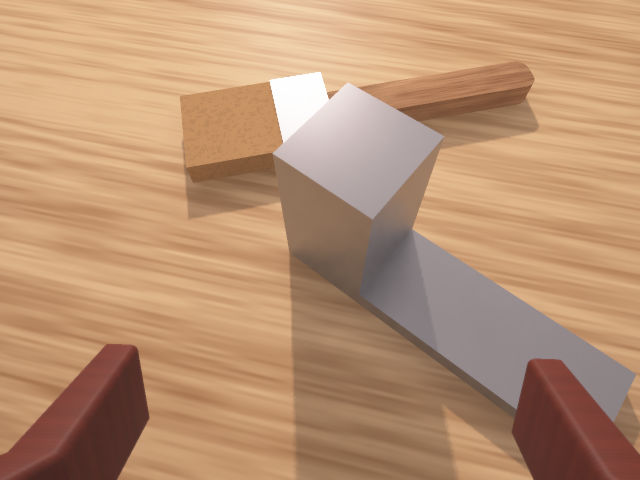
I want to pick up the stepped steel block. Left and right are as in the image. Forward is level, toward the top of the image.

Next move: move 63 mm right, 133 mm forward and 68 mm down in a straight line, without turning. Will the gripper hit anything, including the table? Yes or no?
Yes
